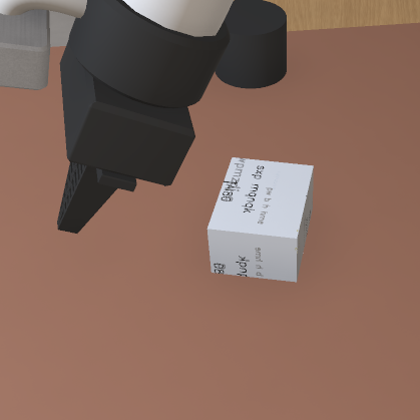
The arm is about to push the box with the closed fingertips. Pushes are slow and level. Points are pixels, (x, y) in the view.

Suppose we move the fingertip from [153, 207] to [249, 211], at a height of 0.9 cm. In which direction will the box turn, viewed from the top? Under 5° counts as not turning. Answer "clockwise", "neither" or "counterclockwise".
clockwise
